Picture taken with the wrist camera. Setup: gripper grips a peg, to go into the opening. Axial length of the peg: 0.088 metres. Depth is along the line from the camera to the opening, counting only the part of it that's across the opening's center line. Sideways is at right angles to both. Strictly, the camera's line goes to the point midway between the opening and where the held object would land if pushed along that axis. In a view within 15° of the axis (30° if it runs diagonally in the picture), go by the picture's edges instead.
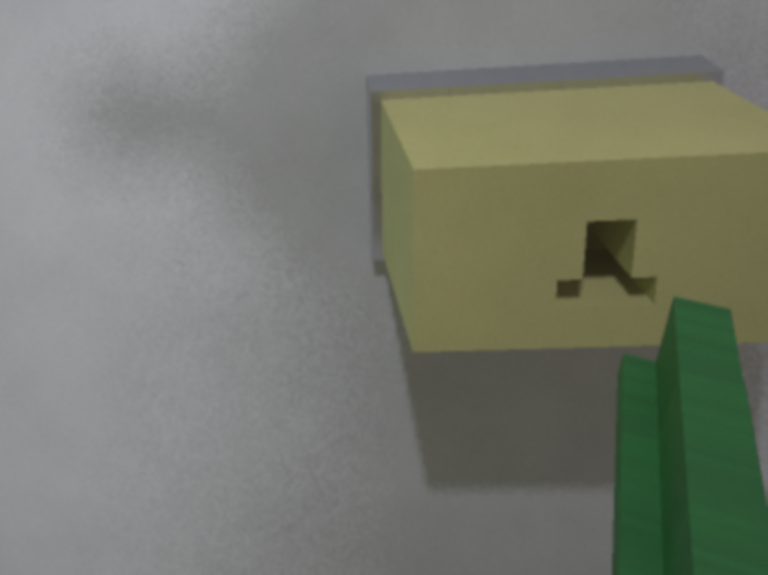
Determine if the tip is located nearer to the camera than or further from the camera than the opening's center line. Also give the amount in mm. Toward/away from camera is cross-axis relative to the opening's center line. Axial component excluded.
nearer, 2 mm

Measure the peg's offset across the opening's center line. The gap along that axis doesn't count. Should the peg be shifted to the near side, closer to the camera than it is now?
No

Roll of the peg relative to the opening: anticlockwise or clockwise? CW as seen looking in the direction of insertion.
clockwise
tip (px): [688, 348]
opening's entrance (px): [608, 264]
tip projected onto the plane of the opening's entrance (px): [609, 253]
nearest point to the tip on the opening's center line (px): [686, 360]
